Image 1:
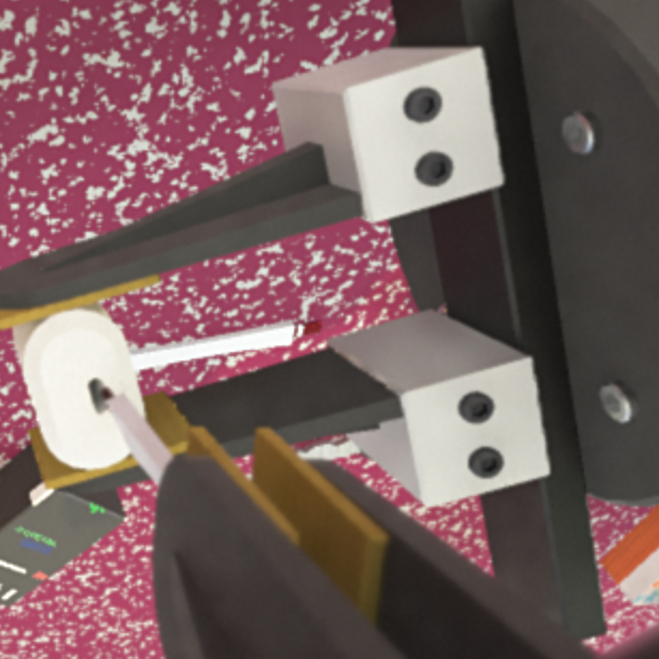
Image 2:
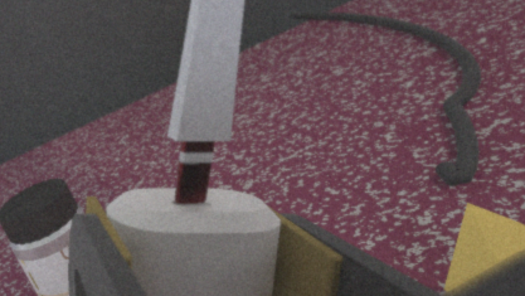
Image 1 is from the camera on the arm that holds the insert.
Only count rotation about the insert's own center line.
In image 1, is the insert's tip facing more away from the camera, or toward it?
away
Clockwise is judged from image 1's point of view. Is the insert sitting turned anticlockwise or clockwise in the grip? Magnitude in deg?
27 degrees anticlockwise
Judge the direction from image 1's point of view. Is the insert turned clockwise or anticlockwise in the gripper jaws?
anticlockwise
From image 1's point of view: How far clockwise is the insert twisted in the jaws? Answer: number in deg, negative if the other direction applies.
-27
